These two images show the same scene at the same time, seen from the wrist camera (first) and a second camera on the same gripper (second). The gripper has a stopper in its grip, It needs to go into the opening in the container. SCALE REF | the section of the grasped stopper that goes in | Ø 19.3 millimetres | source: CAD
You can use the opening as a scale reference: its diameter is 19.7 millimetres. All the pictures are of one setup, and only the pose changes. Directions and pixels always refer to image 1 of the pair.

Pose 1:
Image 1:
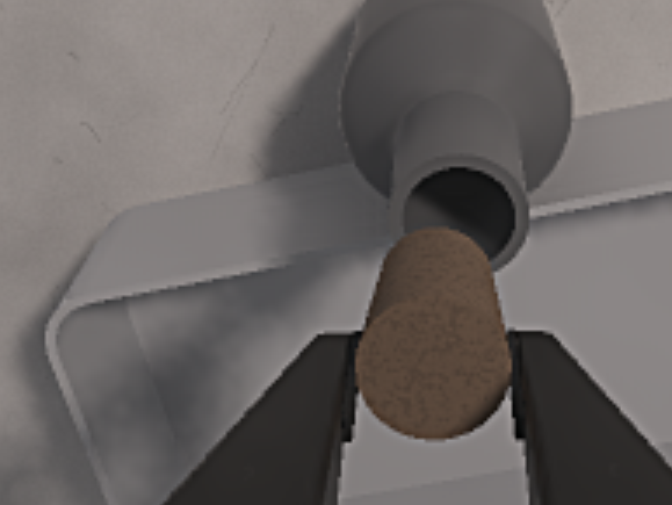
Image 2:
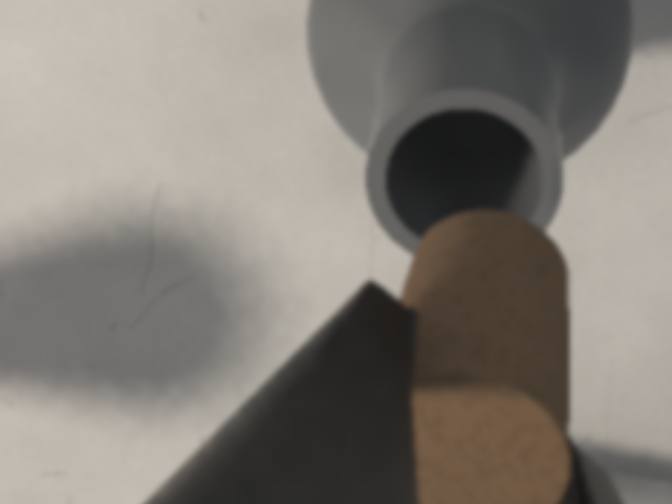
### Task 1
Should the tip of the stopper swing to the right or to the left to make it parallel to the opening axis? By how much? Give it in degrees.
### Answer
0.4° left
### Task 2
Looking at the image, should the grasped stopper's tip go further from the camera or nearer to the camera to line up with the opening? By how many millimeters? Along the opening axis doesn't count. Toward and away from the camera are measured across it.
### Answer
0.6 mm nearer
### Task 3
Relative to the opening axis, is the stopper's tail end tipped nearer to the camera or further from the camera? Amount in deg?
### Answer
8.0° nearer
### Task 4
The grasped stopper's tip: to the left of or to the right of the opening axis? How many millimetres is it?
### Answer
3.8 mm left
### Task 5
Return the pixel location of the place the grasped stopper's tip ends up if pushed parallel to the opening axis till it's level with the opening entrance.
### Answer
[436, 222]
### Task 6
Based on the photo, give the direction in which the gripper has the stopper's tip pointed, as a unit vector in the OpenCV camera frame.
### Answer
[0.02, -0.21, 0.98]

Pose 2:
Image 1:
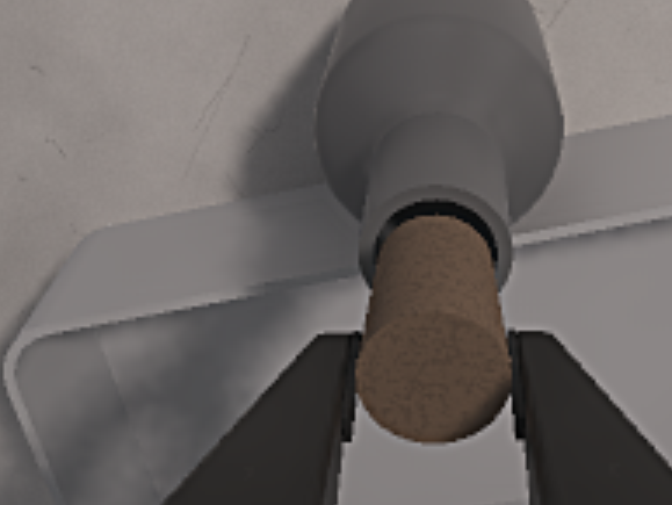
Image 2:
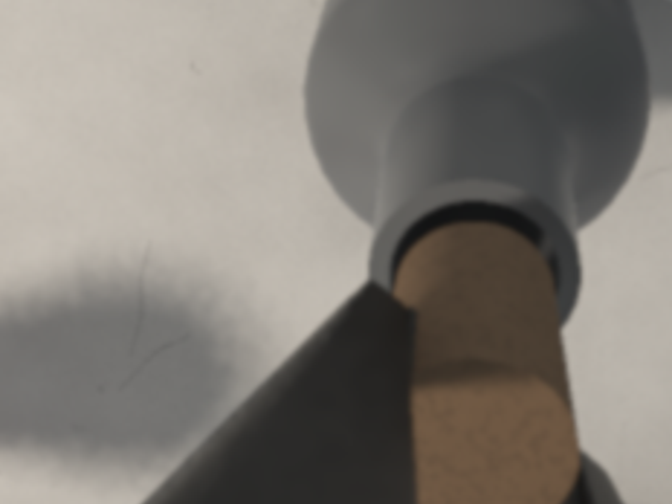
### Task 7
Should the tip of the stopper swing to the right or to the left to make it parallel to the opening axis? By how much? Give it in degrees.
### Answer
0.2° right
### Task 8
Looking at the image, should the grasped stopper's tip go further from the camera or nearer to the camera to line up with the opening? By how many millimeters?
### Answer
0.0 mm
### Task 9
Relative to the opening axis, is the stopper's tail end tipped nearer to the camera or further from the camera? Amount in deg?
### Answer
0.0°
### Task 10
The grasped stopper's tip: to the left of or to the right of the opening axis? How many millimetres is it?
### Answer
0.1 mm left
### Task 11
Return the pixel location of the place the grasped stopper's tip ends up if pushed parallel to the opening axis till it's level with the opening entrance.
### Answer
[435, 255]
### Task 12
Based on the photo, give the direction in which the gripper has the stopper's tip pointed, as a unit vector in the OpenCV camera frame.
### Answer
[0.01, -0.35, 0.94]
